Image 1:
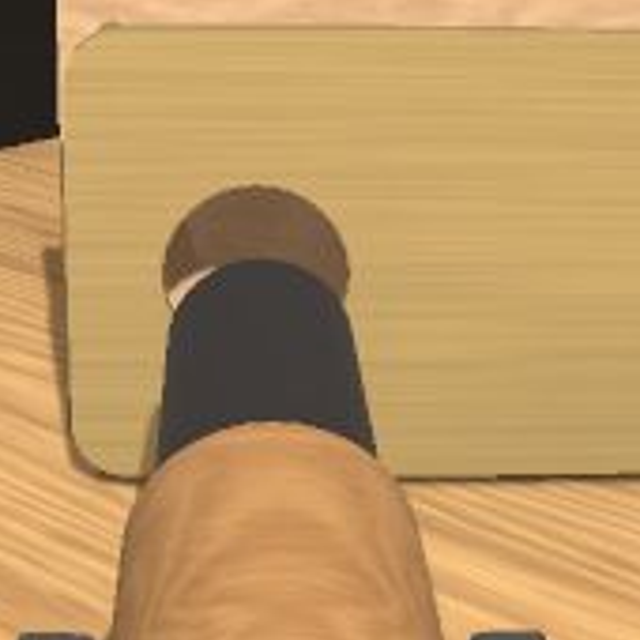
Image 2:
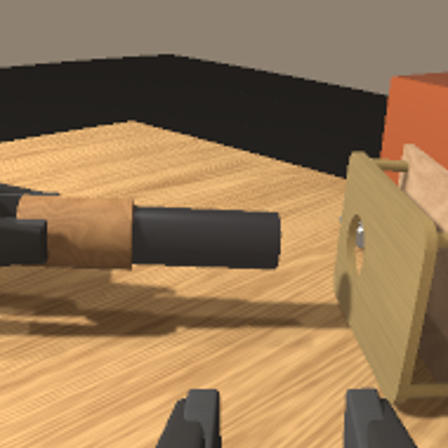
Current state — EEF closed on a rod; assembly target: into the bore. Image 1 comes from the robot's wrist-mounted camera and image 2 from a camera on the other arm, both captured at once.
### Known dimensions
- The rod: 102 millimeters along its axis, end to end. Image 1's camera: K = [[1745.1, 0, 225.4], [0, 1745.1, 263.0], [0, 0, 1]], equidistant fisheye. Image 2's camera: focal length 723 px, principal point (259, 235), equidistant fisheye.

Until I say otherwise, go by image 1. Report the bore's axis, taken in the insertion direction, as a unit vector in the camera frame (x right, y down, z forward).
[0.00, -0.30, 0.95]
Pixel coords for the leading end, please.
(260, 347)
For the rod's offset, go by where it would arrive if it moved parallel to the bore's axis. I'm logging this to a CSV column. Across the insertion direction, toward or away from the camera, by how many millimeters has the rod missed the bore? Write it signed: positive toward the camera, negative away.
1.3
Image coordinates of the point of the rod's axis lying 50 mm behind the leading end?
(269, 524)
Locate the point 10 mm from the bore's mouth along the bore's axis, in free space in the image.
(257, 298)
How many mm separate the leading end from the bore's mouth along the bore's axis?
33.2 mm
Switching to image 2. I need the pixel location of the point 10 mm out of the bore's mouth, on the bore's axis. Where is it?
(331, 246)
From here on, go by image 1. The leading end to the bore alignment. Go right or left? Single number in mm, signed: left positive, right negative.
0.1
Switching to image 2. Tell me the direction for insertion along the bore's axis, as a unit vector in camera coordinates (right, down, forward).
[0.99, 0.04, 0.14]
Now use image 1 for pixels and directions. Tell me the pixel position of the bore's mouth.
(255, 276)
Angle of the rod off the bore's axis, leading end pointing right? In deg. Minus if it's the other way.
0
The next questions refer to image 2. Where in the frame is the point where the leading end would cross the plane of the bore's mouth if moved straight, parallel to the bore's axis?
(355, 244)
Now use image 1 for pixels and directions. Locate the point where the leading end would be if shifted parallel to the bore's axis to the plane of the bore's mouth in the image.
(255, 267)
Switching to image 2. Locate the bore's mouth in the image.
(354, 247)
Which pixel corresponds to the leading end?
(276, 240)
